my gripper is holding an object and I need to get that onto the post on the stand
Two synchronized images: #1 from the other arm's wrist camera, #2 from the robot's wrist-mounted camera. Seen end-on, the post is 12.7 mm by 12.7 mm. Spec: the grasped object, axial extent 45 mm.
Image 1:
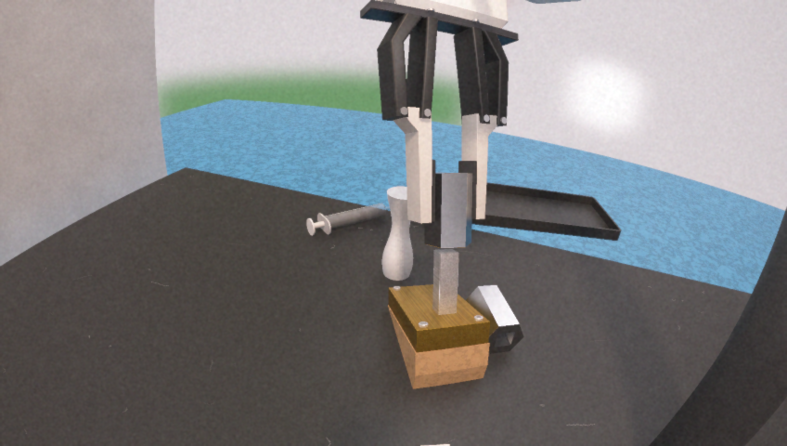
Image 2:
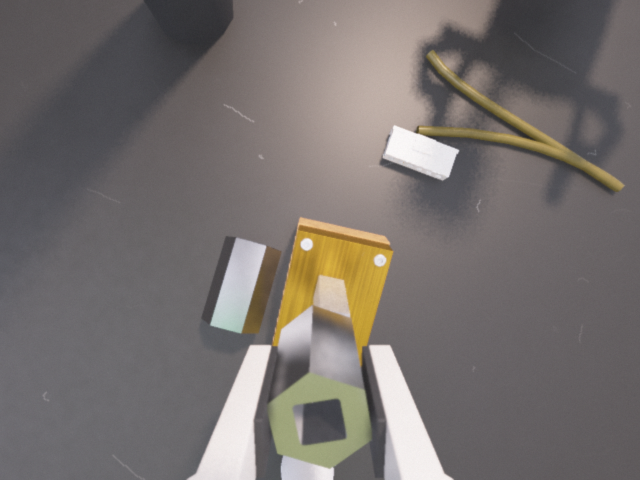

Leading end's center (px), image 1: [448, 243]
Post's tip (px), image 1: [446, 251]
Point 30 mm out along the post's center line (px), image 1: [447, 203]
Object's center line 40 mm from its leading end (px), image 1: [449, 180]
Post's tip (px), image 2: [331, 326]
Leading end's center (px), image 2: [320, 341]
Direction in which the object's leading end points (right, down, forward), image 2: [0.00, -0.23, 0.97]
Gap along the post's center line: 3.7 mm
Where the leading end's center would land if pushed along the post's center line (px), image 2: [320, 337]
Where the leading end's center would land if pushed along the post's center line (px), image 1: [448, 249]

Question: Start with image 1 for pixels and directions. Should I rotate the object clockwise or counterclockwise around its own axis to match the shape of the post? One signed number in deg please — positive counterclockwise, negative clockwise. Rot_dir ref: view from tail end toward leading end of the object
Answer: -23

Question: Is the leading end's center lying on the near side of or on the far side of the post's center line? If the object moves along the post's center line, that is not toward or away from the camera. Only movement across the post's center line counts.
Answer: Far side

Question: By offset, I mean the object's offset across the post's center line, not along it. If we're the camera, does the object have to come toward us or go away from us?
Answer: toward us

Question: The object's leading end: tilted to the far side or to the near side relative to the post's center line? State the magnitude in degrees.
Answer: 0 degrees
